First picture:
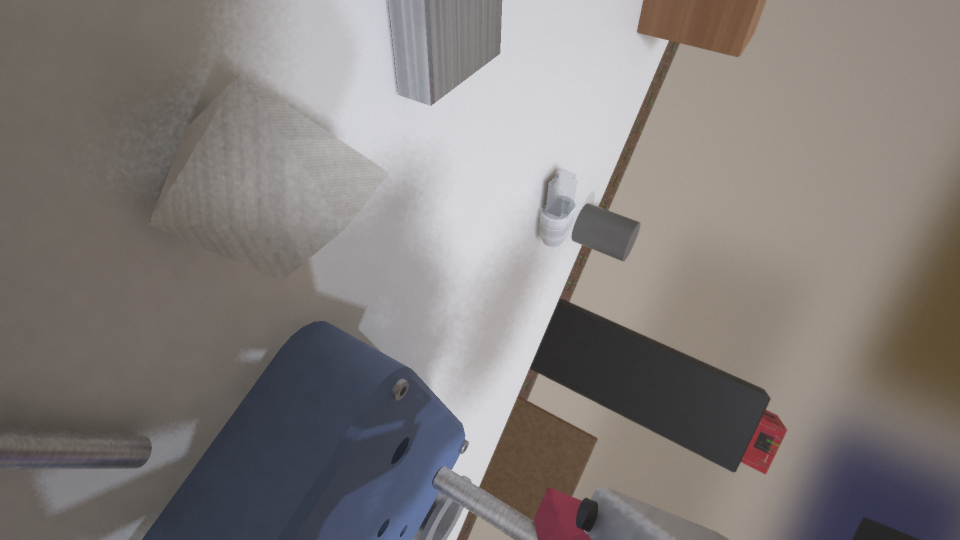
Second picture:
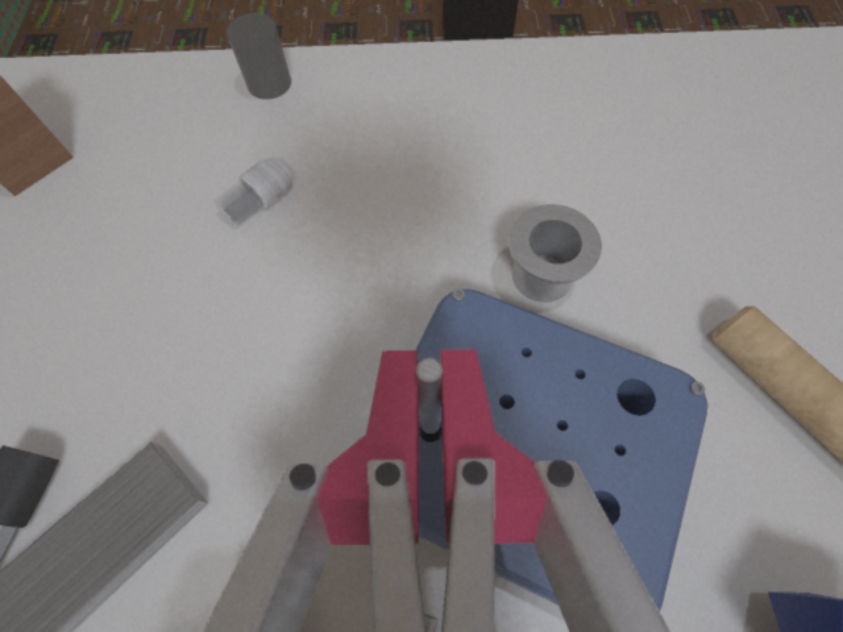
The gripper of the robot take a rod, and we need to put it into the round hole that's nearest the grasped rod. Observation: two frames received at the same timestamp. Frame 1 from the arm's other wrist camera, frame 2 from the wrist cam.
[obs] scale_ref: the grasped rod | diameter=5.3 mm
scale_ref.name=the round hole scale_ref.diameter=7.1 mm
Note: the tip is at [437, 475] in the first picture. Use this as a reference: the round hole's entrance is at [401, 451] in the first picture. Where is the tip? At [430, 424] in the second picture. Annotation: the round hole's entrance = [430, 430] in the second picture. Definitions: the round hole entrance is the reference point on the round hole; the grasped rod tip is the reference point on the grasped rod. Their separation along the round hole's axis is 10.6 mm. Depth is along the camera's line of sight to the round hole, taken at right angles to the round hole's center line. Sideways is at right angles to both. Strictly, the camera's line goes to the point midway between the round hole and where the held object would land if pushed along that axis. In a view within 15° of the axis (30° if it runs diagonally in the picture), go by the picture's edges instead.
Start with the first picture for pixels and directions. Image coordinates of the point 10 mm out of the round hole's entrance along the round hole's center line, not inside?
[436, 473]
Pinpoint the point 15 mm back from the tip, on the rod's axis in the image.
[493, 511]
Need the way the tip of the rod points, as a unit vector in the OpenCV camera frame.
[-0.85, -0.39, 0.36]
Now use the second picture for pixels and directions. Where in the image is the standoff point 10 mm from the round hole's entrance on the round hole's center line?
[430, 422]
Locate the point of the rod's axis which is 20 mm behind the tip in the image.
[430, 405]
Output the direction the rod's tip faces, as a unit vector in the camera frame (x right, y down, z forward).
[0.02, 0.43, 0.90]
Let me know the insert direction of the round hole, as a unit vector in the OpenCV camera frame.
[0.02, 0.43, 0.90]
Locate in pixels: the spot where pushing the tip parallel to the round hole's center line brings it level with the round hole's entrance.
[430, 432]
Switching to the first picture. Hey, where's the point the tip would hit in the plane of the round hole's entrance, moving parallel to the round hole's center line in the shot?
[400, 452]
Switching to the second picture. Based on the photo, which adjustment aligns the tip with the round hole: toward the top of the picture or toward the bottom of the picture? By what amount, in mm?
0.7 mm up
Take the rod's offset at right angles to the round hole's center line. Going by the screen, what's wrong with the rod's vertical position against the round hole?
It's low
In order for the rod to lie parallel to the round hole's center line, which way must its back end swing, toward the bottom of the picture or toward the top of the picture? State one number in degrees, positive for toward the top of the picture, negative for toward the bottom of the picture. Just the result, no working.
0
